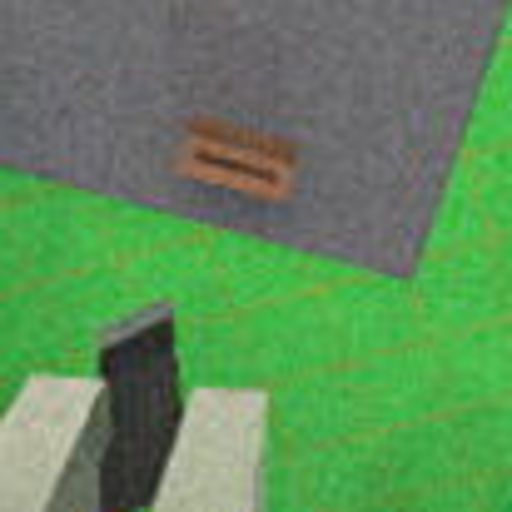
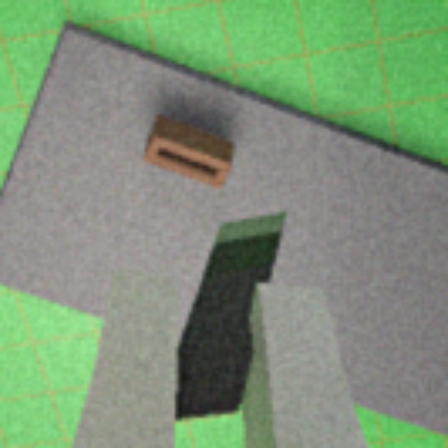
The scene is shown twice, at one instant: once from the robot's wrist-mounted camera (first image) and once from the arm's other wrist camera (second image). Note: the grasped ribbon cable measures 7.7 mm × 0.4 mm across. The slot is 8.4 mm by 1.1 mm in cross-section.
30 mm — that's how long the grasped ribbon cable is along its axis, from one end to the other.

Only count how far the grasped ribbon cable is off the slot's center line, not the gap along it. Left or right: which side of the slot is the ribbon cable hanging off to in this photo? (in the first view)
left
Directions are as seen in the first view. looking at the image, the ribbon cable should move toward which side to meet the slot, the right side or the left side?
the right side
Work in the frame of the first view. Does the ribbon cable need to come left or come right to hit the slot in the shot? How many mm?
Right, 5.7 mm
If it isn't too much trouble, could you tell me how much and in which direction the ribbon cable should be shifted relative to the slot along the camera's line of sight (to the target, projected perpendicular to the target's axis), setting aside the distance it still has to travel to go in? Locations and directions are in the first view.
8.5 mm toward the camera
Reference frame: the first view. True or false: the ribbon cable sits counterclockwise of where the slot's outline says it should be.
True.
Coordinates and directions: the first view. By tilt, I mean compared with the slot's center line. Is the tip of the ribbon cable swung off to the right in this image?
No.
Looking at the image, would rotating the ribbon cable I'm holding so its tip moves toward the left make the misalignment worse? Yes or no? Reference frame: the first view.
Yes
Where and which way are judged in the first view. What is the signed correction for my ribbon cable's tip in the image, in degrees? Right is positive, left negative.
9.9°
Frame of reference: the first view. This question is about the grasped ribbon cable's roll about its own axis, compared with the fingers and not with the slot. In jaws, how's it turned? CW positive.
-26.3°
